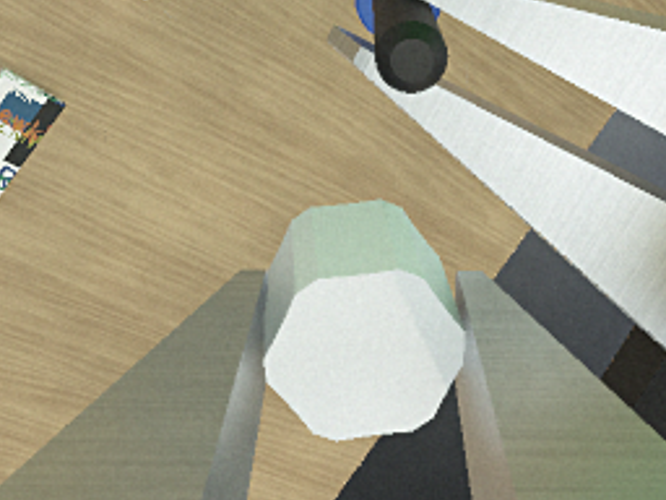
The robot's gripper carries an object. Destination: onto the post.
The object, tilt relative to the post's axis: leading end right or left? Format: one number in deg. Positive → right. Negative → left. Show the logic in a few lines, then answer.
Leading end at (352, 276)
10 mm back along its center line: (360, 318)
If it were straight, that would be at (351, 313)
The difference has a component of 8.0 px right
At about 9.06 px/mm, that's 8.0 / 9.06 = 0.9 mm
Its tail end leans asin(0.9 / 10) = 5° that way, so its leading end points left
So: -5
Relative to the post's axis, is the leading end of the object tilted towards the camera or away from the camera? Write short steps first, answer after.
If it were straight, the object would be seen about 24° from end-on
It's seen about 28° from end-on
Its tail end leans 28 - 24 = 4° away from the camera, so its leading end points towards the camera
So: towards
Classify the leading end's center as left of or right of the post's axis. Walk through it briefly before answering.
Leading end at (352, 276), post at (412, 60)
Gap along the axis ≈ 2.7 mm
Pushed straight on, it lands at (353, 267)
Its miss has a component of 69.3 px left
Scale that way ≈ 8.45 px/mm
Offset = 69.3 / 8.45 = 8.2 mm
So: left
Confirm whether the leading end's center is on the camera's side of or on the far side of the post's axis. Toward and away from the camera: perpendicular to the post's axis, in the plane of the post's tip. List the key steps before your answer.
Leading end at (352, 276), post at (412, 60)
Gap along the axis ≈ 2.7 mm
Pushed straight on, it lands at (353, 267)
Its miss has a component of 203.6 px away from the camera
Scale that way ≈ 8.06 px/mm
Offset = 203.6 / 8.06 = 25.3 mm
So: far side
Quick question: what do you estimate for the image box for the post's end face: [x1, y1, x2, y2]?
[390, 38, 434, 82]
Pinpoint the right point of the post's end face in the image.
(434, 59)
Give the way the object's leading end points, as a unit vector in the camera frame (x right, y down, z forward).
[-0.12, -0.38, 0.92]
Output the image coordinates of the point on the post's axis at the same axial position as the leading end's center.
(413, 65)
